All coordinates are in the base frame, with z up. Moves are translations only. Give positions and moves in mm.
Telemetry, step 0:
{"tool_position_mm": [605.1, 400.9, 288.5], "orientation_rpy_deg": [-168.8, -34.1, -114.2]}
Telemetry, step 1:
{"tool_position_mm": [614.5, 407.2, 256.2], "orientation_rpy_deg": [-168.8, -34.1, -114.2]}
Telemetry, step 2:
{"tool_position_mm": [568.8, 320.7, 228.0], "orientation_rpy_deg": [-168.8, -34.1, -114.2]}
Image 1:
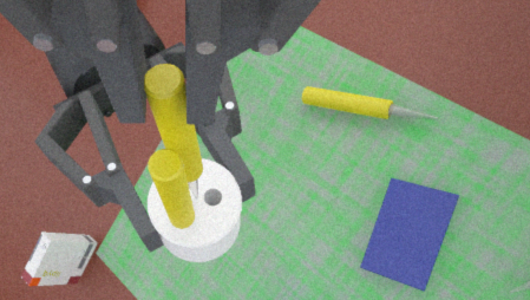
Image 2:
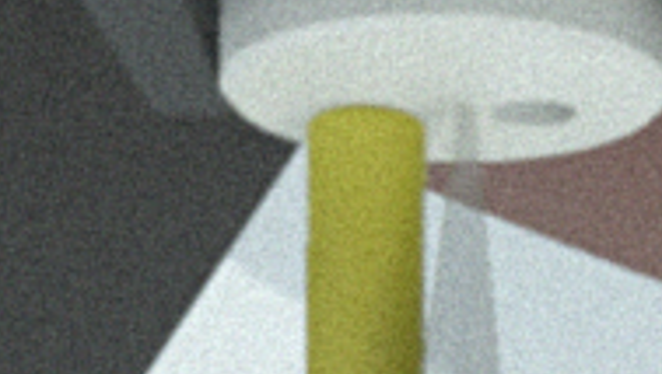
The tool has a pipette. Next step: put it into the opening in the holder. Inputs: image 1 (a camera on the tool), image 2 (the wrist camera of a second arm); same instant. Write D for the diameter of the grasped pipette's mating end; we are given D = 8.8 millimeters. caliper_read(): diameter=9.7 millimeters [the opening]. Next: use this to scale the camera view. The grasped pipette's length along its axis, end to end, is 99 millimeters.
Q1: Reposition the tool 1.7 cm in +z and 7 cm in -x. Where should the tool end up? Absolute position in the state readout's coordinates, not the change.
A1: [498.8, 320.7, 245.0]

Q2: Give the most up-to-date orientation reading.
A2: [-168.8, -34.1, -114.2]
